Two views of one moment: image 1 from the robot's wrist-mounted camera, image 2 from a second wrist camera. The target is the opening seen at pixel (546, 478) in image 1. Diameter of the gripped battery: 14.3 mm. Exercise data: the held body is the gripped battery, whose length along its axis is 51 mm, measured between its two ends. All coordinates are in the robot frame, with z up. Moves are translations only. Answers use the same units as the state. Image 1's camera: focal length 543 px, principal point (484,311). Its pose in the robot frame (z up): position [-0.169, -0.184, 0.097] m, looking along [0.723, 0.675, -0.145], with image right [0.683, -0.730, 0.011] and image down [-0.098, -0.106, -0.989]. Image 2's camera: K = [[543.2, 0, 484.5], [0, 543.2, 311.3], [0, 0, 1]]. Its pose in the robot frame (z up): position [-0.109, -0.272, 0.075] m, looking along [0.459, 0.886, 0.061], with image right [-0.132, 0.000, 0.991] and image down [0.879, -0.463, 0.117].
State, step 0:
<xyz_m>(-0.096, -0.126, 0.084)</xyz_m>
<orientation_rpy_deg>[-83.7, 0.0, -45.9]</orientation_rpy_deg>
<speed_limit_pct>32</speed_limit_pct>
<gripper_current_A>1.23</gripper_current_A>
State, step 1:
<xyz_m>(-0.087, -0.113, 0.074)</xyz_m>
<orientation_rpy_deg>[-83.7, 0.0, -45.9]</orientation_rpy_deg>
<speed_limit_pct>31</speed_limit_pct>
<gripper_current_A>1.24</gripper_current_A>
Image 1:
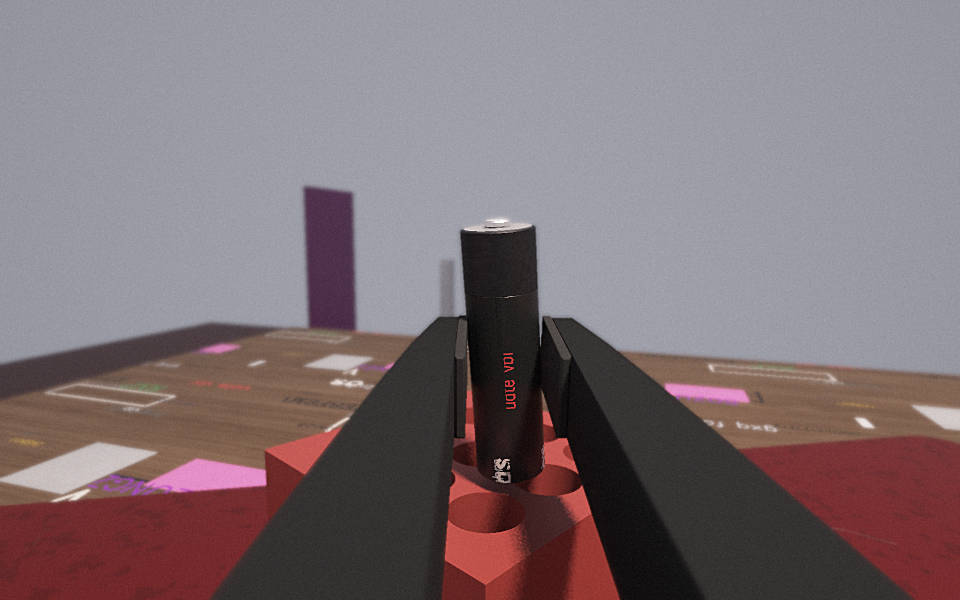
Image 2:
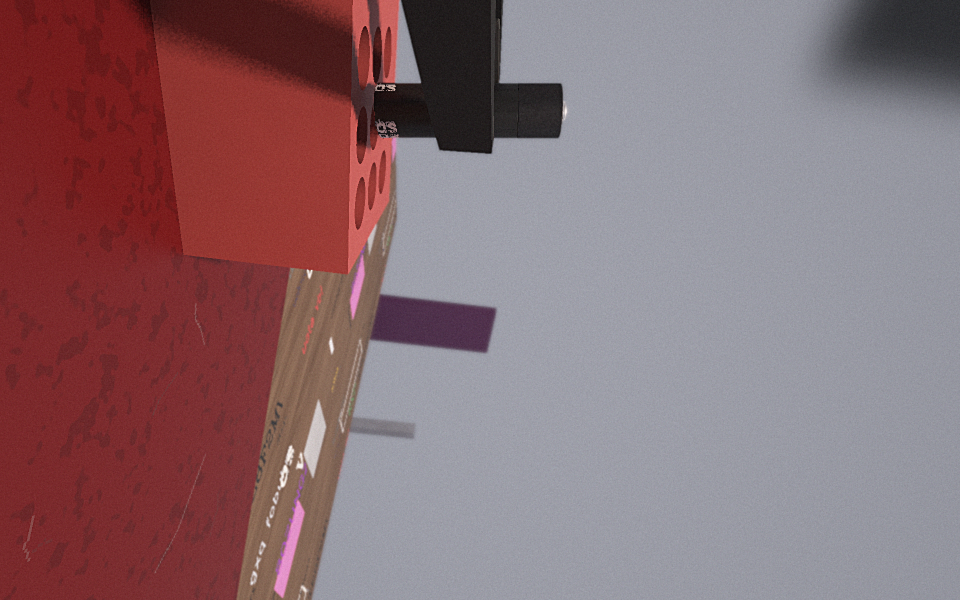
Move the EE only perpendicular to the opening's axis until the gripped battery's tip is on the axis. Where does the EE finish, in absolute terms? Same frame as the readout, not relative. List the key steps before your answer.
Now at (-0.087, -0.113, 0.074)
Move by (0.006, -0.005, 0.000)
x: -0.087 + 0.006 = -0.081
y: -0.113 - 0.005 = -0.118
z: 0.074 + 0.000 = 0.074
Answer: (-0.081, -0.118, 0.074)

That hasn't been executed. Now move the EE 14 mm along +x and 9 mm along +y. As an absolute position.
(-0.073, -0.104, 0.074)

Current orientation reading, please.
[-83.7, 0.0, -45.9]

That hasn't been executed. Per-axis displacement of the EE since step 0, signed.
(0.009, 0.013, -0.010)
